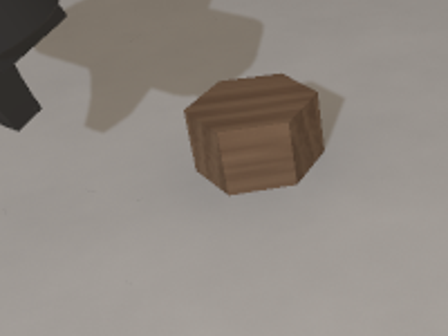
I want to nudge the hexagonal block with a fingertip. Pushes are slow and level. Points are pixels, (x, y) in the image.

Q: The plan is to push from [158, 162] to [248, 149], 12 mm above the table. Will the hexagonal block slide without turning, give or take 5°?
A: No.
